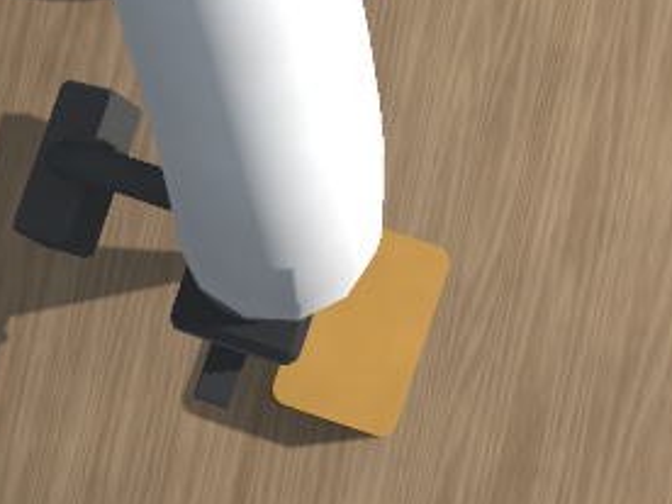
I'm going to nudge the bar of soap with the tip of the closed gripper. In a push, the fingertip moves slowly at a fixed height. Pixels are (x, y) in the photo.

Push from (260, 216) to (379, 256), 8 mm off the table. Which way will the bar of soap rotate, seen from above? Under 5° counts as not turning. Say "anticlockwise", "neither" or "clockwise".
clockwise

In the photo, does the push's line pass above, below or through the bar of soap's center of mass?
Above it

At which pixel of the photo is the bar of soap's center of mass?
(358, 327)

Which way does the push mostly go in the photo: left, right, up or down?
right
